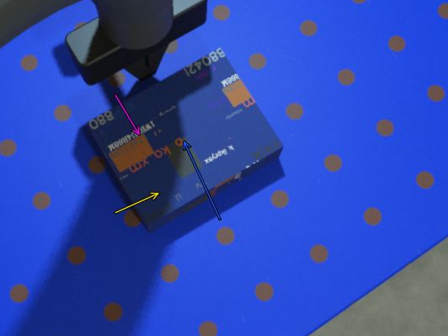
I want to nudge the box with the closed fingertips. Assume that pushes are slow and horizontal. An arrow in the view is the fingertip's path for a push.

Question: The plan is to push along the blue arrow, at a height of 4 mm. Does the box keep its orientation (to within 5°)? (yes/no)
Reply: yes
